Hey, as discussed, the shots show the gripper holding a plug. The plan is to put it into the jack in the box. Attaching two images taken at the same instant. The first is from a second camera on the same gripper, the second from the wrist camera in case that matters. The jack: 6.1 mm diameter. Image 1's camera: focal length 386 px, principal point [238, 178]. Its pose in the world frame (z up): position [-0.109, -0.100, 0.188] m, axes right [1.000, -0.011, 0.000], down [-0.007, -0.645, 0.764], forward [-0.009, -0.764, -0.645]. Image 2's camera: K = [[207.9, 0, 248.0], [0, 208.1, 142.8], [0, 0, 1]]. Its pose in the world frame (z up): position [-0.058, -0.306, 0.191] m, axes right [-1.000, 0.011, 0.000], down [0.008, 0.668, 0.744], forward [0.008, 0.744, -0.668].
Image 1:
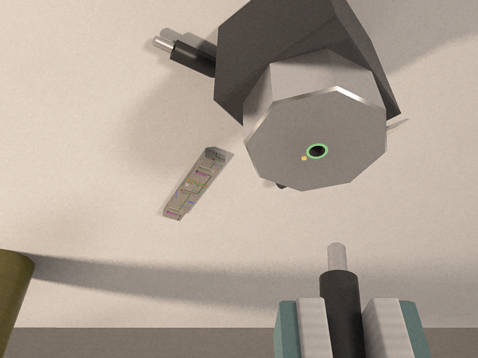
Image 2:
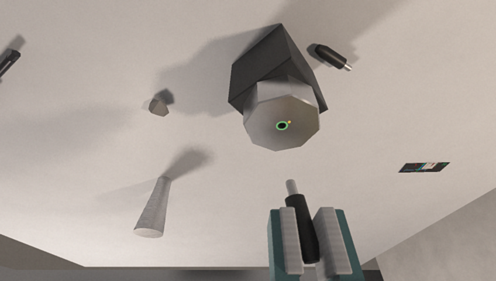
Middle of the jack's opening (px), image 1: [317, 151]
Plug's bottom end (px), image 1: [336, 245]
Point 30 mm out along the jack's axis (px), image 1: [328, 215]
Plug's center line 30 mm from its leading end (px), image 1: [342, 347]
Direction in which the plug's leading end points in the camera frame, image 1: [0.11, -0.75, 0.65]
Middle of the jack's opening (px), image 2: [281, 125]
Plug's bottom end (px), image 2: [289, 180]
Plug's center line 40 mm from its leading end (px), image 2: [311, 258]
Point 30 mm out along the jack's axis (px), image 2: [287, 159]
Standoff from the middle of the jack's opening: 42.9 mm
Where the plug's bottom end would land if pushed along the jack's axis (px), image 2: [281, 128]
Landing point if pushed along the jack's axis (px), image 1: [317, 146]
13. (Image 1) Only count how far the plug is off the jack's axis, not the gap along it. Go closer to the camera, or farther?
Farther.
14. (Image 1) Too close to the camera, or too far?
Too close.
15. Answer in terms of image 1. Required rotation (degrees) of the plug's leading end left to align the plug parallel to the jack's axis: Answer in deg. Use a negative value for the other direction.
+6
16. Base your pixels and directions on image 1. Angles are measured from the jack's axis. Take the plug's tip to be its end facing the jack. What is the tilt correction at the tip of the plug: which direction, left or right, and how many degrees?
Left, 6°
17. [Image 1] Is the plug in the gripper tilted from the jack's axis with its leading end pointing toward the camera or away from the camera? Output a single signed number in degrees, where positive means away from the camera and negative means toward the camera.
+3
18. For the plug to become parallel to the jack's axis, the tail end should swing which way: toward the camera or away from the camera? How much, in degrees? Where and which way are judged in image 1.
Away, 3°
